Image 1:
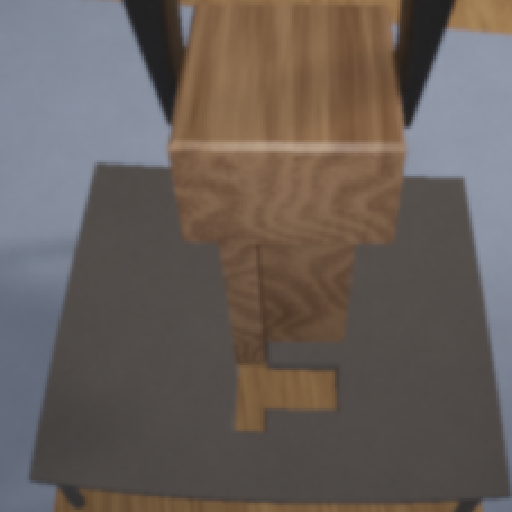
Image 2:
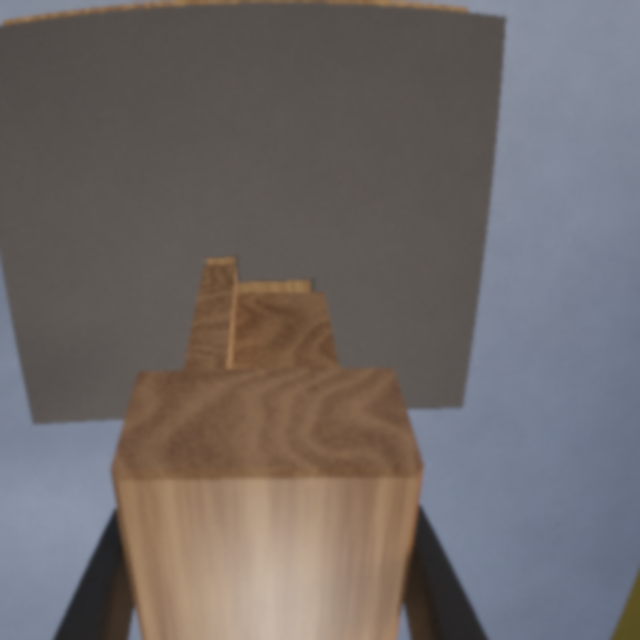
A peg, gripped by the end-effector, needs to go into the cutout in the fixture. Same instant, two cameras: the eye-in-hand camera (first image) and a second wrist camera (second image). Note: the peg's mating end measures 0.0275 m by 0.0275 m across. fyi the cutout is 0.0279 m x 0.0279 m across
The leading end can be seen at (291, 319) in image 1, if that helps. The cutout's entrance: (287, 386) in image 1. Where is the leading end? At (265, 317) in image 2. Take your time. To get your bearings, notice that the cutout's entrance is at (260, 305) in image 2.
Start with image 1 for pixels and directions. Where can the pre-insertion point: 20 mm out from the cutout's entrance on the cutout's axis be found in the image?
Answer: (289, 355)

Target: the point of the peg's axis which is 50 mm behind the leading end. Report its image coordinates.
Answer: (290, 203)

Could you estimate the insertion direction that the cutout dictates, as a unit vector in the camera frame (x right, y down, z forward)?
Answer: [-0.05, 0.74, 0.67]

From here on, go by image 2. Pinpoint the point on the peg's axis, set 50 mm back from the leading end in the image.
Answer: (266, 432)

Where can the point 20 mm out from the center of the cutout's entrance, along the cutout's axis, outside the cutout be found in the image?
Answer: (263, 336)

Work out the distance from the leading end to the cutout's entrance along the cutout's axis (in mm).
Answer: 25.6 mm

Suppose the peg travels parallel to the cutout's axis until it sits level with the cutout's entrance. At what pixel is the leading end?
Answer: (260, 279)

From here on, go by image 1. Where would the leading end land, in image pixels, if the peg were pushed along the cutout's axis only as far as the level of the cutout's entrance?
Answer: (288, 362)

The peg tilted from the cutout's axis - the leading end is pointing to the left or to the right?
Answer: right

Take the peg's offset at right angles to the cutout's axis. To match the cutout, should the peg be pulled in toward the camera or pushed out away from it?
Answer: Pulled in

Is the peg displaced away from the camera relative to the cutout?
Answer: Yes

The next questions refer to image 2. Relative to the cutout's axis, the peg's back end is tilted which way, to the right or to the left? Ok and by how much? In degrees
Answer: left, 3 degrees
